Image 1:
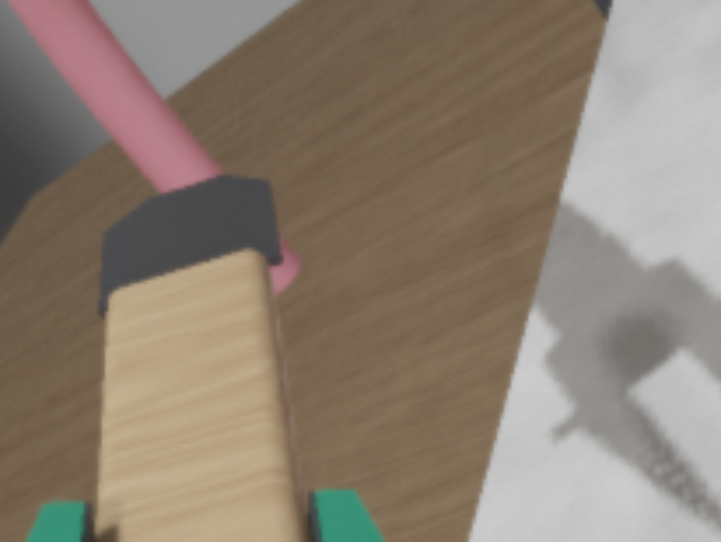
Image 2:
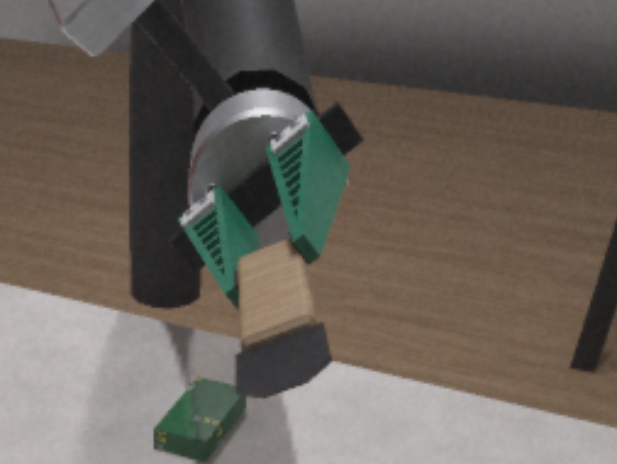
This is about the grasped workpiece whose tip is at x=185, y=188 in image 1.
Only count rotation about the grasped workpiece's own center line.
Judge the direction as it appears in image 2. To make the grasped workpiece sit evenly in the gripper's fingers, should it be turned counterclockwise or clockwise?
Counterclockwise
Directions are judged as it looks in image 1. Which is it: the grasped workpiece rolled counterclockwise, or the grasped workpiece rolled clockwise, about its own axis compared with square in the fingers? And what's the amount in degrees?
Counterclockwise, 17°
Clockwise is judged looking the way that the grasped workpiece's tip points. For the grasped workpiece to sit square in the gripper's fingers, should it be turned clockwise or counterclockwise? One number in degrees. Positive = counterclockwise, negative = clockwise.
-17
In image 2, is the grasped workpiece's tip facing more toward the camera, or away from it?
Toward
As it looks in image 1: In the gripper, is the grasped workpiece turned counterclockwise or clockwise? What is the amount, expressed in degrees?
Counterclockwise, 17°
